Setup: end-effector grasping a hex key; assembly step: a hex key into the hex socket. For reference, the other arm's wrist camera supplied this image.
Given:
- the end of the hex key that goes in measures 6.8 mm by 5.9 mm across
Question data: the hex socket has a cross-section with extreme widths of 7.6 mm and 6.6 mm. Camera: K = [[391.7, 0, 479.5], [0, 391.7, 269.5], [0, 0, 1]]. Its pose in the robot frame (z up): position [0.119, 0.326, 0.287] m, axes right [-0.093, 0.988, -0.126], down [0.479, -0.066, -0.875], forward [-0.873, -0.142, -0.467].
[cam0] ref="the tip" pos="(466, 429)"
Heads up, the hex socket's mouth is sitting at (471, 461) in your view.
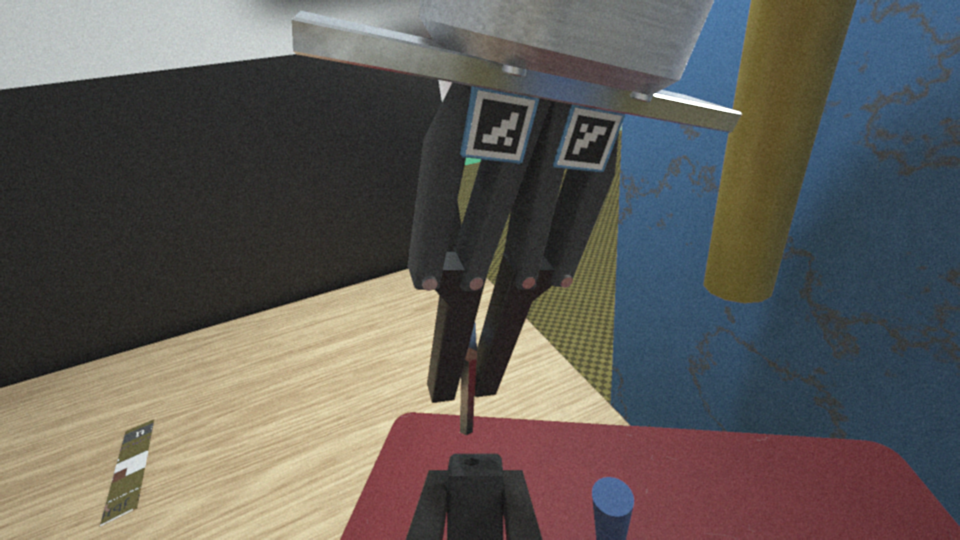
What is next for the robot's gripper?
Tilt the hex key's back end 29° further from the camera, pivoting on its tip. Turn it 3° clockwise, as seen from its back end. Move the hex key 2.1 mm to the right and 3.2 mm nearer to the camera. Then slide it straight in.

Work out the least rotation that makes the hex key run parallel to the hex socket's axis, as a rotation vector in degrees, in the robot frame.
[5, -28, 5]

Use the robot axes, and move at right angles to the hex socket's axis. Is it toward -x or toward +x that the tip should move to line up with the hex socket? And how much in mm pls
+x, 2.6 mm

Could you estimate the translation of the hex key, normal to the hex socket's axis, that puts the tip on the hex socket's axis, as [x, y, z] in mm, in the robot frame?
[2.6, 2.6, 1.2]

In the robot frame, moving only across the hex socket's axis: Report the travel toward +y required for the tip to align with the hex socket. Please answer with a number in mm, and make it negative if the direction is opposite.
2.6
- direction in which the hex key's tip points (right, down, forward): [-0.04, 0.87, 0.48]
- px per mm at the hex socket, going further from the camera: 1.1
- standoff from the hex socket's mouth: 12.6 mm
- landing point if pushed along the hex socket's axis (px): (466, 457)
